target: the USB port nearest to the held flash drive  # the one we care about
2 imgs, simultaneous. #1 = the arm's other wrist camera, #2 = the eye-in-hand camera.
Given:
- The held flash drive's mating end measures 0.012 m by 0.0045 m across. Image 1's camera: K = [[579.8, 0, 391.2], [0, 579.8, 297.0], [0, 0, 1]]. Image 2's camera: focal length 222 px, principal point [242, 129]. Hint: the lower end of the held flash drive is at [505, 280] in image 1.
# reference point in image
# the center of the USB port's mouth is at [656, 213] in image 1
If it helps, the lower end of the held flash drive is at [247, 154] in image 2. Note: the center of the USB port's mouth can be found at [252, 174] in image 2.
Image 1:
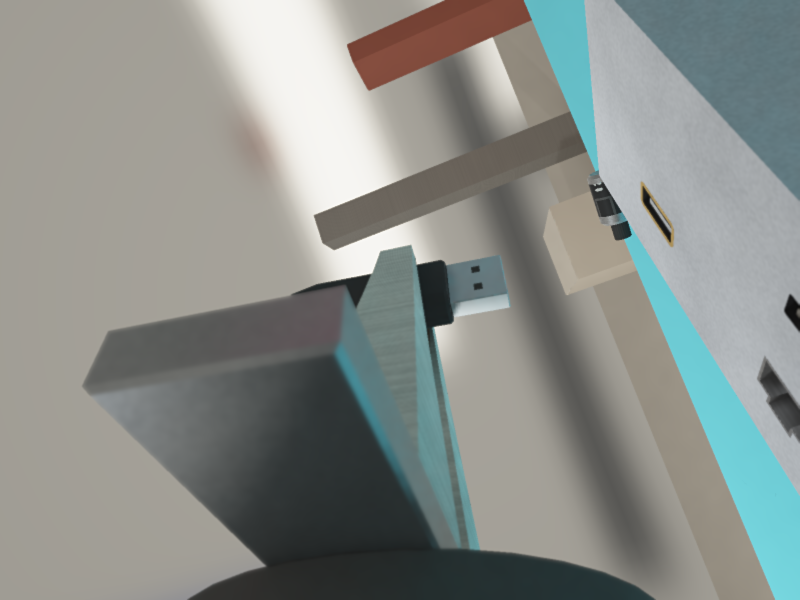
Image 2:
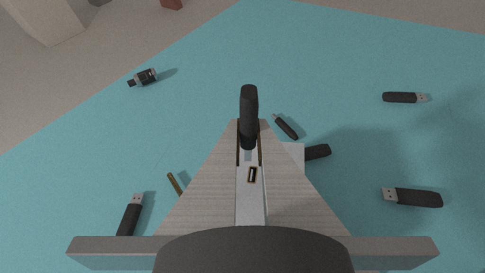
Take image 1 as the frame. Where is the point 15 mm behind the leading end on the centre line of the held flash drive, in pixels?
[435, 293]
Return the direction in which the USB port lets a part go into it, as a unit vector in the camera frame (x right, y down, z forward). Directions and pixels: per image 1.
[0.93, -0.34, -0.16]
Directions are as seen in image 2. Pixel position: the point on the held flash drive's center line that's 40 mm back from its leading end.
[248, 103]
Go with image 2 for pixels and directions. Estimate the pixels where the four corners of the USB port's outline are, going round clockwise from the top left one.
[250, 166], [256, 167], [254, 182], [247, 182]
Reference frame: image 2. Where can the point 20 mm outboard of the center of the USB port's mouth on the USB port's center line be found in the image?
[250, 160]
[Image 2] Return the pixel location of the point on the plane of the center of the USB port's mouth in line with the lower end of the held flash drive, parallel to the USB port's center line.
[251, 177]
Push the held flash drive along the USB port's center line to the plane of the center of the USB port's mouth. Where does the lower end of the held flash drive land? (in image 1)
[662, 223]
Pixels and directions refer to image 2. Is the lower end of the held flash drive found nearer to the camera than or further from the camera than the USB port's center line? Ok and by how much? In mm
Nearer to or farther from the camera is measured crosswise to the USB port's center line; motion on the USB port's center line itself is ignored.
Nearer, 3 mm
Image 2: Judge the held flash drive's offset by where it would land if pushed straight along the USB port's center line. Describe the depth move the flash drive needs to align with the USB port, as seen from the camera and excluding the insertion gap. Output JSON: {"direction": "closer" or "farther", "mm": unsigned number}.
{"direction": "farther", "mm": 3}
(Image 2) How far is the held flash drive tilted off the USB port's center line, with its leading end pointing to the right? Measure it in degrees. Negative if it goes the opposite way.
-7
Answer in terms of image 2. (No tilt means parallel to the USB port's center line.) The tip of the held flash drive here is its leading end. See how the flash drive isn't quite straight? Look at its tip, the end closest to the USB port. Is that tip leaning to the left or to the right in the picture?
Left
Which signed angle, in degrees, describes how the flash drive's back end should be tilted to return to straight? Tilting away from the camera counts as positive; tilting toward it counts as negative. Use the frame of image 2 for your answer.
-6°
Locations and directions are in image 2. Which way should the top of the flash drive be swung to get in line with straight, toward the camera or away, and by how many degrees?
Toward the camera, 6°
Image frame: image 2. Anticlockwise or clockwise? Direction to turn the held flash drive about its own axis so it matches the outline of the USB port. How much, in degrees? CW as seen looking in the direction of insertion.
Clockwise, 10°
